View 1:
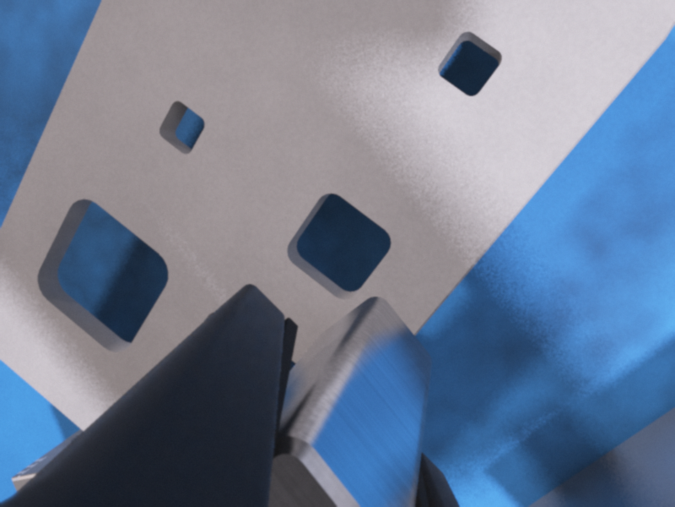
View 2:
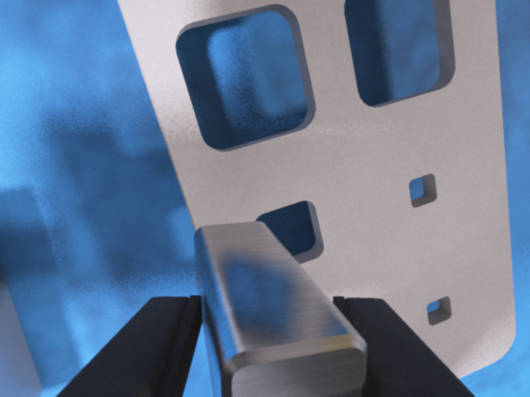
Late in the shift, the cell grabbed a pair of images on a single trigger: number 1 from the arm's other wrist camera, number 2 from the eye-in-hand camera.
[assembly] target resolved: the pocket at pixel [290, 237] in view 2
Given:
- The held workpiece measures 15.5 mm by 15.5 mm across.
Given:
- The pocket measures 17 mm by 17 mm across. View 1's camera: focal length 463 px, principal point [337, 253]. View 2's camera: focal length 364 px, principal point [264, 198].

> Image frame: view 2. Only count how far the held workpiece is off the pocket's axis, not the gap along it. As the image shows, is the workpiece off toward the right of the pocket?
No
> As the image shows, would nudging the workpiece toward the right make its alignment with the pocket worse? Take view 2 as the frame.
No
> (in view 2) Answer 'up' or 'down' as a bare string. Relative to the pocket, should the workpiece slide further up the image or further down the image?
down
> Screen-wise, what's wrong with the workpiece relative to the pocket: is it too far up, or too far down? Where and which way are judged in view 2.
It's too far up on the screen.
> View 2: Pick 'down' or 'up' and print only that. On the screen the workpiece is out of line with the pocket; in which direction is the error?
up
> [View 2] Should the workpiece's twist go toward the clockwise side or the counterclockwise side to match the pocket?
counterclockwise
